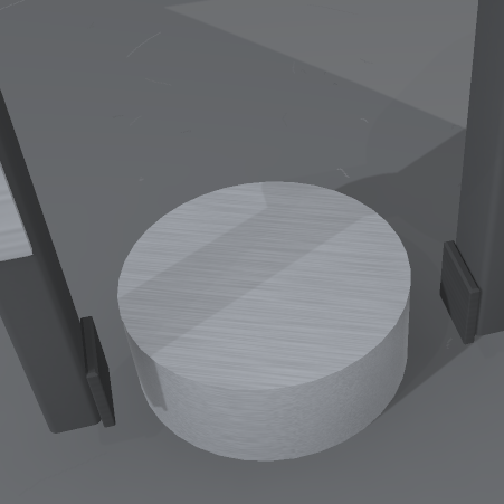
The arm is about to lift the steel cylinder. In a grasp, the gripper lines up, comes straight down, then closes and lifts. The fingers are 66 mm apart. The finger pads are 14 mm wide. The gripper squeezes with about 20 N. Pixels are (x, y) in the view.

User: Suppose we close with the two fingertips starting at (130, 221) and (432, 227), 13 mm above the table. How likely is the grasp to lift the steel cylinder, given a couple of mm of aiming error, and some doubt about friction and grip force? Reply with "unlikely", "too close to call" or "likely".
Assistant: too close to call
